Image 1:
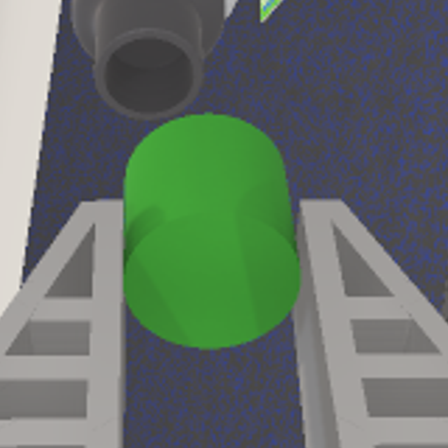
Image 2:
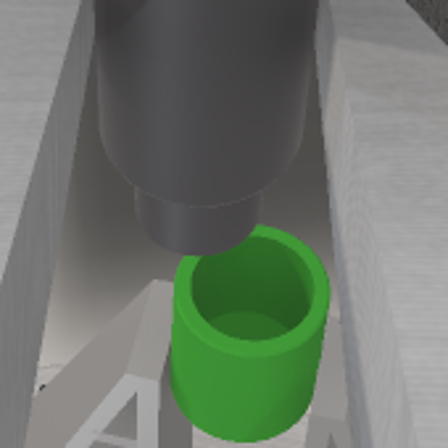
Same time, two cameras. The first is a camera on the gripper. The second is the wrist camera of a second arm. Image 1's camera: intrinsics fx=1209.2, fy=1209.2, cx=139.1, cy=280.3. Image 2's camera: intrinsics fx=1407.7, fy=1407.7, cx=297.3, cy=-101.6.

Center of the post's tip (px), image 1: (148, 76)
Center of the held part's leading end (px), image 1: (204, 180)
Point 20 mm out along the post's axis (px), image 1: (149, 184)
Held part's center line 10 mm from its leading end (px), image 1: (208, 236)
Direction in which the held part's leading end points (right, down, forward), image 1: [0.00, -0.64, 0.77]
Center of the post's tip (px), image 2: (198, 202)
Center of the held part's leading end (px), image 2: (252, 286)
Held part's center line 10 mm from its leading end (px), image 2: (247, 338)
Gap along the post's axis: 17.0 mm
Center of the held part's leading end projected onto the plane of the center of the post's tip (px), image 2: (260, 197)
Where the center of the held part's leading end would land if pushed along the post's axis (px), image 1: (199, 90)
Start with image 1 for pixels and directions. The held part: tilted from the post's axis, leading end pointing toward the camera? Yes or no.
No
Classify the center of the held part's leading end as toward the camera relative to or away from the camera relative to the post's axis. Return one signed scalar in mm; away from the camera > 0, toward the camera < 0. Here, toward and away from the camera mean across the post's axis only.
2.3
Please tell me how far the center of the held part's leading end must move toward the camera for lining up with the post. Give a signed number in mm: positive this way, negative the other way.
2.3
